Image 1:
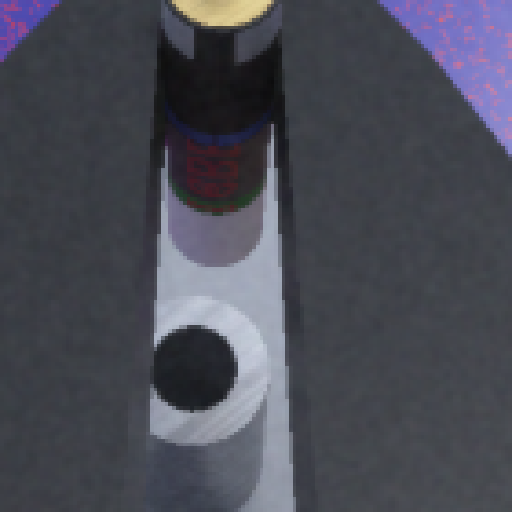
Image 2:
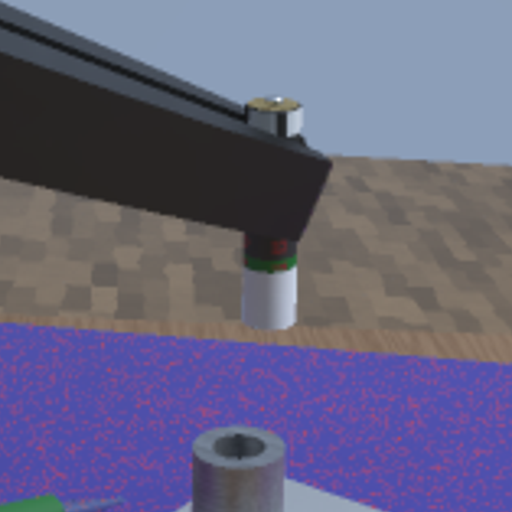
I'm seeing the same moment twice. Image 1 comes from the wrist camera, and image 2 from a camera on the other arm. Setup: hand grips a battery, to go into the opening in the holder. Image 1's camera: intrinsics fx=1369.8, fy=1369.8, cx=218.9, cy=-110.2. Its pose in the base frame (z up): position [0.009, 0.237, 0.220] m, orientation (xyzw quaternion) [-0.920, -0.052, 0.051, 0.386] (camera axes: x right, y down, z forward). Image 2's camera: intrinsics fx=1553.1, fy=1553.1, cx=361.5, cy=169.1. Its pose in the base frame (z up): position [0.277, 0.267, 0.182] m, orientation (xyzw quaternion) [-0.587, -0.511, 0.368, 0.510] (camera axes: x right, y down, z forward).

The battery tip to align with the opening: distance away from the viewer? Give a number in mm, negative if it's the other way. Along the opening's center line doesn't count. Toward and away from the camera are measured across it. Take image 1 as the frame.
-4.5

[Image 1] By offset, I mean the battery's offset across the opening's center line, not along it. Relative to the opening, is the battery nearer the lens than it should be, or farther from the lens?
Farther

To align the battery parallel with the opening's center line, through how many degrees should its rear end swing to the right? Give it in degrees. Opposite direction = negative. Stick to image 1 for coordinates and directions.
-1
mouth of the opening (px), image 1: (193, 368)
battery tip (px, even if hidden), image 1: (215, 224)
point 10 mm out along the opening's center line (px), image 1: (192, 333)
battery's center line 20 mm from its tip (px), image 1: (217, 128)
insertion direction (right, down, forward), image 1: [0.00, 0.67, 0.74]
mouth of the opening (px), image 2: (239, 446)
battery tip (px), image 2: (268, 321)
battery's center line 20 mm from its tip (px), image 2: (270, 224)
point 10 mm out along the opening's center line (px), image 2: (240, 400)
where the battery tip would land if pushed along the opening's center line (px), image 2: (264, 449)
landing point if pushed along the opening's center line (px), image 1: (215, 332)
